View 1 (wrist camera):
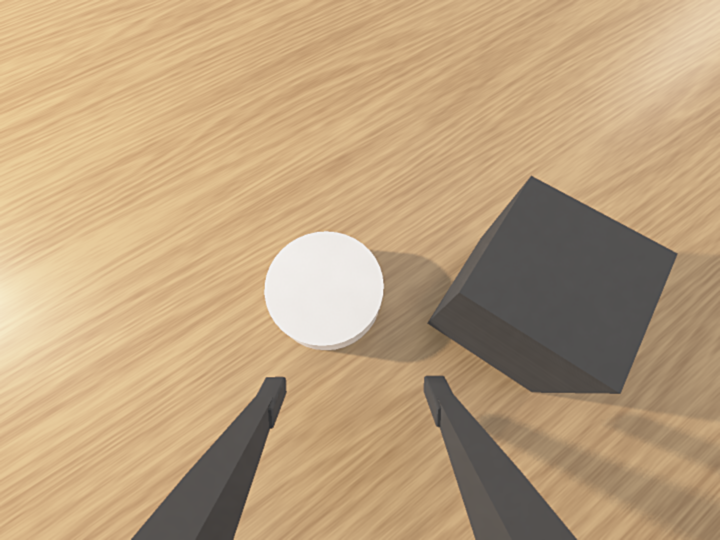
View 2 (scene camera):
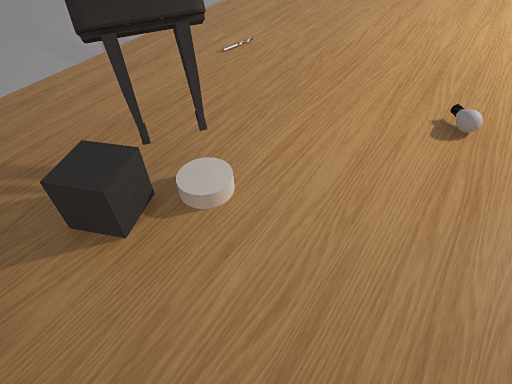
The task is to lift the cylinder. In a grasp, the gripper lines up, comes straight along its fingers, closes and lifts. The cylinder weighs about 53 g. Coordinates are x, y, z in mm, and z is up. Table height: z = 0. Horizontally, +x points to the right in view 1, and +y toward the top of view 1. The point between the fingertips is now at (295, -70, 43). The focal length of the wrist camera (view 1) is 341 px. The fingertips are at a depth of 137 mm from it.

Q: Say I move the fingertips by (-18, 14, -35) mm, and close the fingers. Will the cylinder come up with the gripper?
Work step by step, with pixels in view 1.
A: Open fingertips: (266, 357) and (373, 357)
Their height above the table: 8 mm
Way in: clear.
Between the pads: nothing. They close 3 mm to the side of it.
Answer: No.
